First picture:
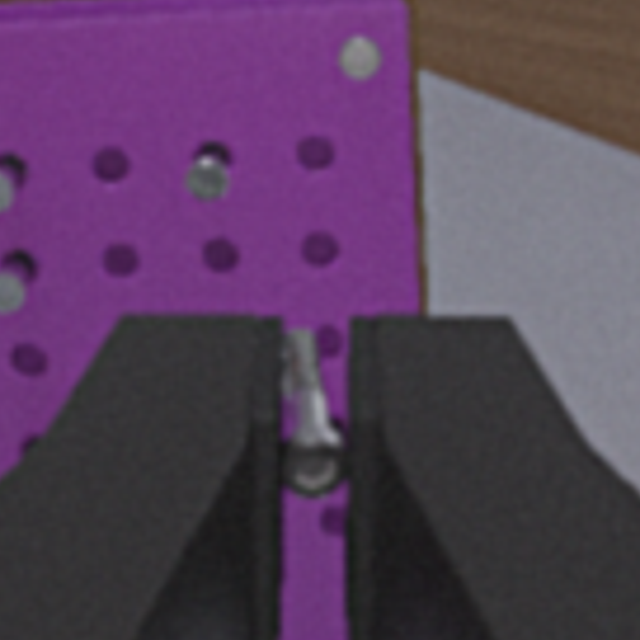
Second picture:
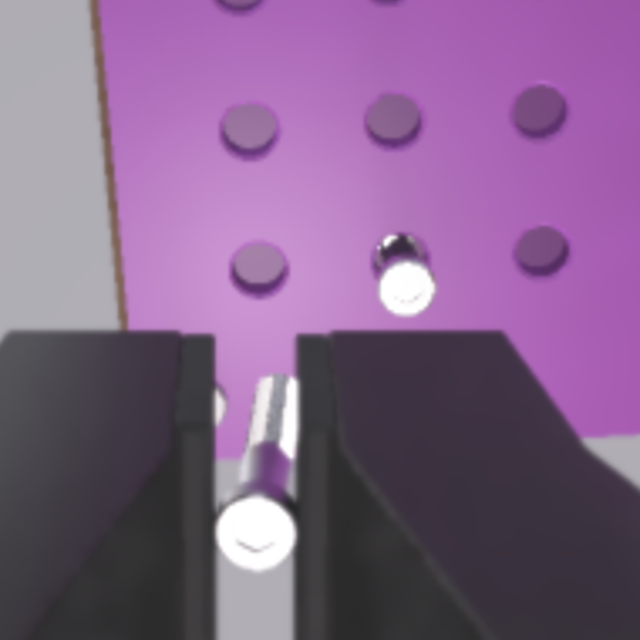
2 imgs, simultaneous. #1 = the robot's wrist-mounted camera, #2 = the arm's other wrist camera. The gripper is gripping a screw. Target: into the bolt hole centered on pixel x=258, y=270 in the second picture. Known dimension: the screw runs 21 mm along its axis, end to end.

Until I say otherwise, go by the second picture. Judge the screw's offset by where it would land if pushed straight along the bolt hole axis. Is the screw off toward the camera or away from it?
toward

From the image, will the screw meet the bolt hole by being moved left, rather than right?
Yes

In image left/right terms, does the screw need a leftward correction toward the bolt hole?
Yes

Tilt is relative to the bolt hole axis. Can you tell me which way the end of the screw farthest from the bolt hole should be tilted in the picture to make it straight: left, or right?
Right

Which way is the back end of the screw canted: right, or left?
It's canted left.
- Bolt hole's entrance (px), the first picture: (314, 154)
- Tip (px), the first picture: (298, 343)
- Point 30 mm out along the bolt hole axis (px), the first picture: (313, 250)
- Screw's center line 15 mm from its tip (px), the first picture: (309, 429)
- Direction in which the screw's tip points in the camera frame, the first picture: [-0.09, -0.18, 0.98]
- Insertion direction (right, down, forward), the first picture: [-0.02, -0.20, 0.98]
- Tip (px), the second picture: (278, 394)
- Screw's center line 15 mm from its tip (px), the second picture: (262, 489)
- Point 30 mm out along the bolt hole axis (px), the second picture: (259, 395)
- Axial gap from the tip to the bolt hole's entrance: 41 mm
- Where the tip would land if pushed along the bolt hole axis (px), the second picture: (272, 222)
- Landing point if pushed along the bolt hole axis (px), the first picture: (304, 189)
